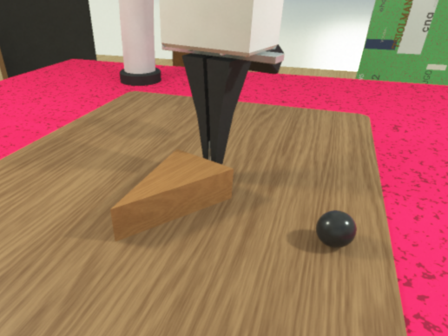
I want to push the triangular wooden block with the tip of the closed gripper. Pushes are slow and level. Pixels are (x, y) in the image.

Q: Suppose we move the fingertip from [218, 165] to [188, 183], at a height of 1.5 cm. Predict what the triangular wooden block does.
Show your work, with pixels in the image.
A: In the image, it goes mostly left.
The center of mass is at [177, 187].
The push's line passes through the center of mass.
Pushing left, through the center of mass, slides it with almost no turn.
Answer: It slides along with almost no turn.
